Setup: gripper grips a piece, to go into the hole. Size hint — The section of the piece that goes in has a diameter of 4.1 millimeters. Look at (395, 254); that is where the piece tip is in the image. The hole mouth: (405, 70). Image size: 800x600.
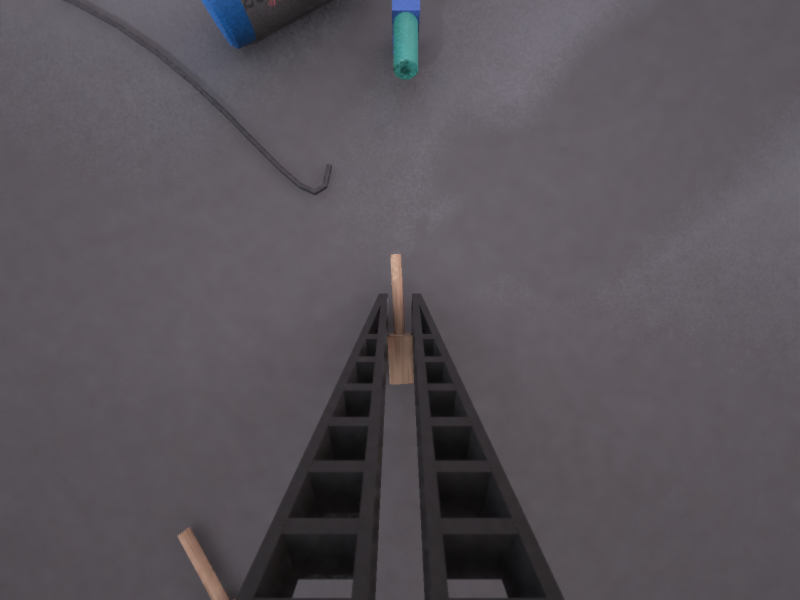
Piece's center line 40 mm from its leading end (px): (401, 361)
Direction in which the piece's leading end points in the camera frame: [-0.05, -1.00, 0.00]
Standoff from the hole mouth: 78.6 mm
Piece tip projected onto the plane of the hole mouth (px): (396, 70)

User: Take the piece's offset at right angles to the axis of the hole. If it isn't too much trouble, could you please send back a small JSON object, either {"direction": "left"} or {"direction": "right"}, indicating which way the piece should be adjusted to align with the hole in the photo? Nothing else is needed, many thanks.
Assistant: {"direction": "right"}

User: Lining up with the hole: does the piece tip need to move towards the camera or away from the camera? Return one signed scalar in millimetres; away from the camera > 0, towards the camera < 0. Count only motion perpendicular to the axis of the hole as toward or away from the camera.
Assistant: -0.2

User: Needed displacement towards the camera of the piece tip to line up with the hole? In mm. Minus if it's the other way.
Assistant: +0.2

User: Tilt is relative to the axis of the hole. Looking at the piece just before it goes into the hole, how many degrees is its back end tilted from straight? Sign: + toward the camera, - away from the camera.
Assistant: -9.0°
